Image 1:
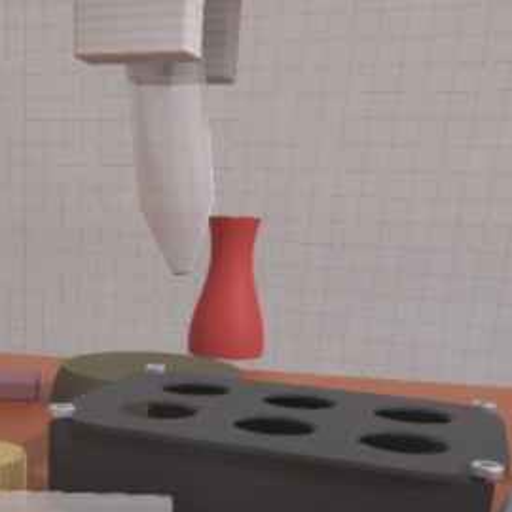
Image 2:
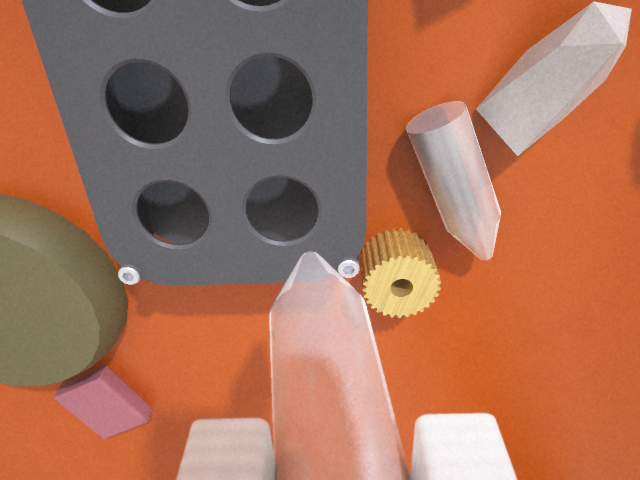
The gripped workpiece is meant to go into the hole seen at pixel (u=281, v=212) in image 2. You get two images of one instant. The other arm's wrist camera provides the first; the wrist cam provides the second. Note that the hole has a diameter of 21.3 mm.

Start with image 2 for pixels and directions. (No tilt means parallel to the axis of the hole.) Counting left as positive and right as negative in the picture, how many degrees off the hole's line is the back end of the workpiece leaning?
-8°
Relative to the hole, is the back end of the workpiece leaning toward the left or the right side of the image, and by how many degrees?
Toward the right side, 8 degrees
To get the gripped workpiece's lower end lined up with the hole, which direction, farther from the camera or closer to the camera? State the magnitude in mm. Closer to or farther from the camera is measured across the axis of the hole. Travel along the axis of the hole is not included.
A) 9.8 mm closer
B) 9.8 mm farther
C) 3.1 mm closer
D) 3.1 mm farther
B
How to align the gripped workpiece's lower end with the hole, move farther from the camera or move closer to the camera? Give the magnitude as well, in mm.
9.8 mm farther
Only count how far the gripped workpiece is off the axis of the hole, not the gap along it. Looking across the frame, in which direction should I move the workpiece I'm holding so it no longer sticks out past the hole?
To the left.
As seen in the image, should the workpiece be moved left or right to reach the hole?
Left
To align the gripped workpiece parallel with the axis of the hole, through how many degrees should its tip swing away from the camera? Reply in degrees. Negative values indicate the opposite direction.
5
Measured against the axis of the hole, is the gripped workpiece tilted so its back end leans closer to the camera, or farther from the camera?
farther
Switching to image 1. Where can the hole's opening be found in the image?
(158, 408)
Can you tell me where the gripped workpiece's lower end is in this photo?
(182, 273)
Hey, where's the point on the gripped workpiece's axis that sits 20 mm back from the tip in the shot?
(174, 188)
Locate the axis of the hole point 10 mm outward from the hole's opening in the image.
(159, 372)
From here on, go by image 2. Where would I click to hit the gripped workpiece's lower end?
(310, 259)
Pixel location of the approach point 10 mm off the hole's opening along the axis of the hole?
(278, 229)
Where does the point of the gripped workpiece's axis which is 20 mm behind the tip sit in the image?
(320, 330)
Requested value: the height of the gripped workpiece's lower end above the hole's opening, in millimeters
37.4
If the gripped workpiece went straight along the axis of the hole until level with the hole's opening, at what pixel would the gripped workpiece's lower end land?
(314, 185)
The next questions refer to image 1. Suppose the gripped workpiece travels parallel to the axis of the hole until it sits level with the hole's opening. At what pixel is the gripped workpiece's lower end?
(174, 419)
